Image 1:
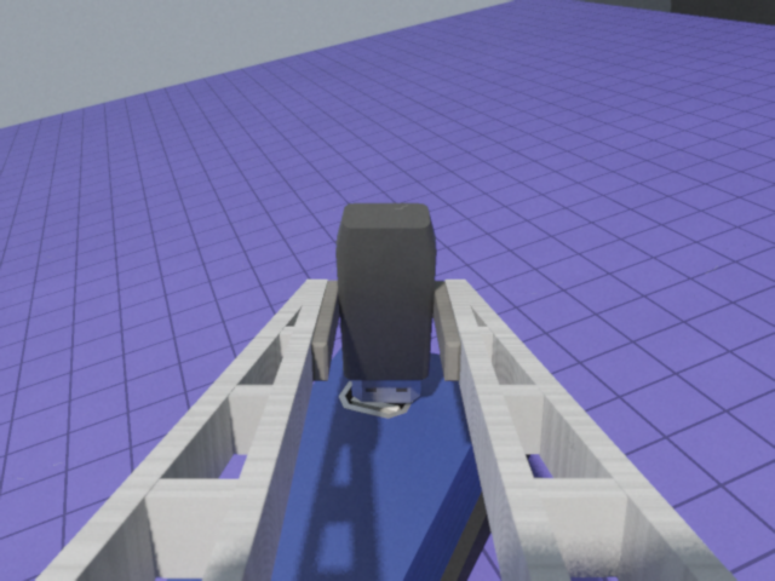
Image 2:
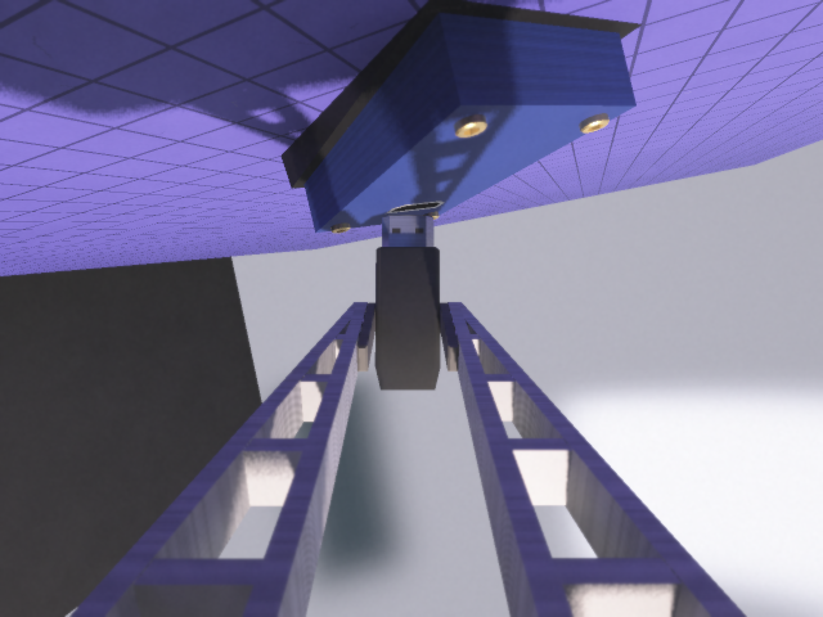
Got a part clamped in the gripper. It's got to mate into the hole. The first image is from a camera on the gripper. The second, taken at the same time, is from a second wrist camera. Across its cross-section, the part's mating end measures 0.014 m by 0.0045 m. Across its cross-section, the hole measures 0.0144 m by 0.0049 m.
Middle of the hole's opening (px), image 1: (374, 400)
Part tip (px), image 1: (386, 394)
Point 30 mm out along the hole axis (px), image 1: (335, 289)
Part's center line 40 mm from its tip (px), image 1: (386, 244)
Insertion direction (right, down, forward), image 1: [0.23, 0.78, 0.58]
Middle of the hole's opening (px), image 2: (417, 206)
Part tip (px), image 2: (407, 217)
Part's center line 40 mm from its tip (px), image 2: (407, 365)
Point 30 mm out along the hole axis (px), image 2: (442, 313)
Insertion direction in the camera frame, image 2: [-0.23, -0.97, 0.01]
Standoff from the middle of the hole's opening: 3 mm
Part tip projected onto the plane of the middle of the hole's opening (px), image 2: (405, 208)
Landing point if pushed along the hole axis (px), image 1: (389, 403)

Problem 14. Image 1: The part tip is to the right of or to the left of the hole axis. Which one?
Right

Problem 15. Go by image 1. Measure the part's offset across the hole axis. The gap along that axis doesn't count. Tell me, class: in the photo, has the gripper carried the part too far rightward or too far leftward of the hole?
It has carried it too far rightward.

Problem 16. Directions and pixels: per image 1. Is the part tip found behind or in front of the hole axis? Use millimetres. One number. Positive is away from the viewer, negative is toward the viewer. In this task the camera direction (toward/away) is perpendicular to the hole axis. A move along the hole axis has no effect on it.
-2

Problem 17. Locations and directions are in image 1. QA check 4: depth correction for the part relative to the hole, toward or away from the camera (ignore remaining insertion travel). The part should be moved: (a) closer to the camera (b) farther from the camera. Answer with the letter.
b

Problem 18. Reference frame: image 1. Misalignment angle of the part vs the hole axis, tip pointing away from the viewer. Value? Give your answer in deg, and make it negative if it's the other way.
9

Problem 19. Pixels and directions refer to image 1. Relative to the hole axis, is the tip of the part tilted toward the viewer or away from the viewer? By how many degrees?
Away, 9°

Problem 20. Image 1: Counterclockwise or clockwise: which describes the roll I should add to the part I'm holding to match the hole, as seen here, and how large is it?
Clockwise, 27°.

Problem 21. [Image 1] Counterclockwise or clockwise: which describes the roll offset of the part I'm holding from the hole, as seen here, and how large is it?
Counterclockwise, 27°.

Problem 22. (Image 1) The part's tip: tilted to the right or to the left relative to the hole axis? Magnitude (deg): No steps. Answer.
Left, 11°

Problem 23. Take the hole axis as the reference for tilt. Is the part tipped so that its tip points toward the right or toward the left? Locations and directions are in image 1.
Its tip points toward the left.

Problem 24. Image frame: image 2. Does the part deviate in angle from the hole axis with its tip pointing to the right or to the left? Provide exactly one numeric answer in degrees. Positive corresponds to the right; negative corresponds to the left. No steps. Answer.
13

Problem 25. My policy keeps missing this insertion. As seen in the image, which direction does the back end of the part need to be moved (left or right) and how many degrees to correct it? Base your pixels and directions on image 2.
Right, 13 degrees

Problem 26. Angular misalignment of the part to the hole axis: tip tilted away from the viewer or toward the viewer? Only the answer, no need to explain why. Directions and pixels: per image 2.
Away

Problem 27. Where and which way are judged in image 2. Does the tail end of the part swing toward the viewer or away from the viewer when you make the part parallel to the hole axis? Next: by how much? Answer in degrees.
Away, 7°
